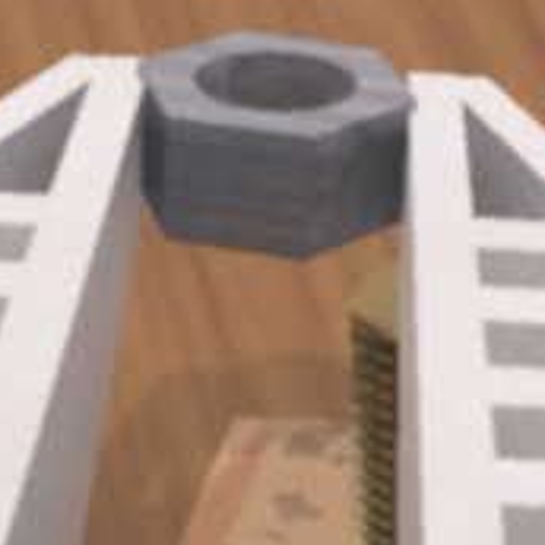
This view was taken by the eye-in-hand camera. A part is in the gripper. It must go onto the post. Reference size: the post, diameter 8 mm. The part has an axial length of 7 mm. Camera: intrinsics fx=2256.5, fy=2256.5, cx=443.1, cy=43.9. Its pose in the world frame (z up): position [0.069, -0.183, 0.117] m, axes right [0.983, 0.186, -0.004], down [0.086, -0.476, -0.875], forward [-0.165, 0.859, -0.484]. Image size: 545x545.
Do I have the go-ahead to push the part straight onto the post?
Not yet. Swing the part's upper end 4° left and 8° to the near side, pivoting on its leading end. Move the part 7.7 mm right. Then push it straight on.

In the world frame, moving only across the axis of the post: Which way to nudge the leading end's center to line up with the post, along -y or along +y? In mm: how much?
+y, 2.0 mm

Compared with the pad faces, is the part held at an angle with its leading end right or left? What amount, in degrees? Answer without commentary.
0°

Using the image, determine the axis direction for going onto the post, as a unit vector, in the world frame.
[0.00, 0.00, -1.00]

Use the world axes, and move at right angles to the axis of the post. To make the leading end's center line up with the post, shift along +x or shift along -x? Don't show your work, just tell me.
+x

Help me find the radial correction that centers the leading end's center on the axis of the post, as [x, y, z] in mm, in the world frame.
[7.5, 2.0, 0.0]

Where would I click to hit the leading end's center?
[270, 202]

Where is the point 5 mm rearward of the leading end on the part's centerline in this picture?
[274, 113]

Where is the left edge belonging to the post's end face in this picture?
[349, 297]

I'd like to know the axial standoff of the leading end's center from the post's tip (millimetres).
6.3 mm

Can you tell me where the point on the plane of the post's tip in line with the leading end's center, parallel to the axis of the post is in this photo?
[275, 302]

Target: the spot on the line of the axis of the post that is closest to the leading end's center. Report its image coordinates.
[419, 195]
